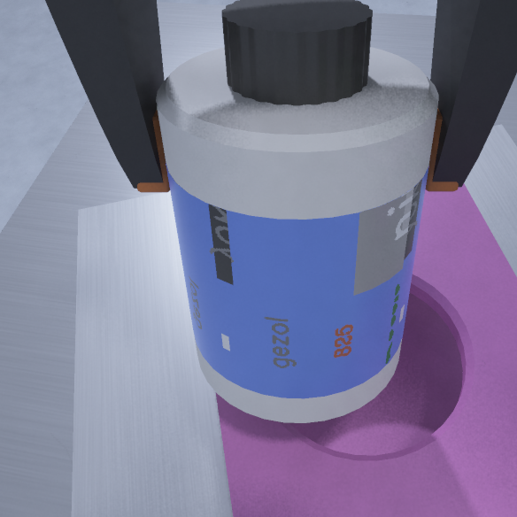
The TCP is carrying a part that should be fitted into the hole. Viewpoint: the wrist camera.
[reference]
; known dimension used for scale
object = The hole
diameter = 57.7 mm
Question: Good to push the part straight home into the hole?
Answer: No. Tilt the part's rear end 3° left and 16° towards the camera, pivoting on its lower end. Shift the part 17.5 mm right and 3.3 mm away from the camera. Then push it straight in.
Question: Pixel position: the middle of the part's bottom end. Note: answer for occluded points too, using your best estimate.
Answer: [298, 344]
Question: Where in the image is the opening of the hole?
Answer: [362, 350]
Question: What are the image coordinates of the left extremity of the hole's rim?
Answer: [261, 352]
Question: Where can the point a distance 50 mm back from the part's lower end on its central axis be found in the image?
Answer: [297, 178]
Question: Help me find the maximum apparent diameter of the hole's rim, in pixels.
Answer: 206 px
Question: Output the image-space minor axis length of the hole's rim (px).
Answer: 184 px
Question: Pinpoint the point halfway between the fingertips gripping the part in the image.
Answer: [297, 182]
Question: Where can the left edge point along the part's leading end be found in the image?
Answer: [207, 342]
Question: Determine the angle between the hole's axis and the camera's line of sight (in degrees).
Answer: 27°
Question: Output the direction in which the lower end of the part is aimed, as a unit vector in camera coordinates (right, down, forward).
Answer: [0.00, 0.79, 0.61]
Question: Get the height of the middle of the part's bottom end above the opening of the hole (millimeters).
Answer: 11.0 mm
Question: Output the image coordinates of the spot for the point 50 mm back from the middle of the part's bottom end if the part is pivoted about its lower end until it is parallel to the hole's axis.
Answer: [282, 222]
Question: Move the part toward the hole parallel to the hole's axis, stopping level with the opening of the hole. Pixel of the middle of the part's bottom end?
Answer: [301, 362]
